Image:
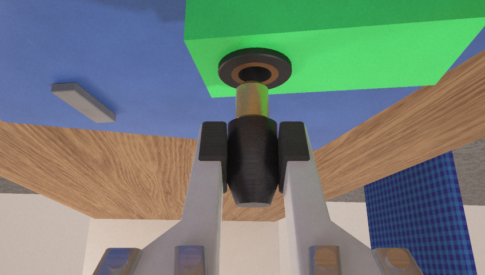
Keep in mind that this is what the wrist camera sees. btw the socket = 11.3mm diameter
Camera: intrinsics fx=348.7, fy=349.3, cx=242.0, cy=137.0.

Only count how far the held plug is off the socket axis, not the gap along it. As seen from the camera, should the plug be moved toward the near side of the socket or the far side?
far
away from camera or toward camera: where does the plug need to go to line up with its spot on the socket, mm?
away from camera, 1.0 mm
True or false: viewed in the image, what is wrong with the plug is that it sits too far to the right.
False
